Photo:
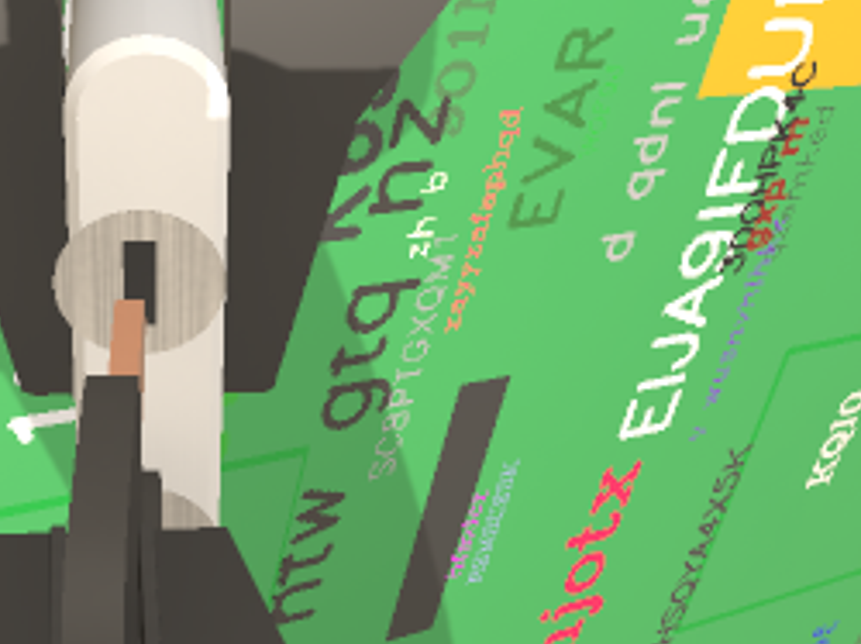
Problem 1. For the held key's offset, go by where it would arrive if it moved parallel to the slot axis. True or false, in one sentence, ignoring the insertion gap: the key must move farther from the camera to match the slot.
False, it must not move farther from the camera.
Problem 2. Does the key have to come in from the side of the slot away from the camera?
Yes
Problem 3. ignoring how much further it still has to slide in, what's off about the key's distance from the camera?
it's too far
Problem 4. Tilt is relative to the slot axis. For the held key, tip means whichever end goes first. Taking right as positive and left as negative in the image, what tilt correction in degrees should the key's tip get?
-3°
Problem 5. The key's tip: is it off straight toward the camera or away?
Away, by 2°.
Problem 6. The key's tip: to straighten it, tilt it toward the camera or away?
Toward, by 2°.
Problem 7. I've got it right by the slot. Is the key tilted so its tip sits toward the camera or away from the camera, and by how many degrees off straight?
Tip away from the camera, 2°
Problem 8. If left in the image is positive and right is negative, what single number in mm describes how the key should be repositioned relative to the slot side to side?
-0.6 mm
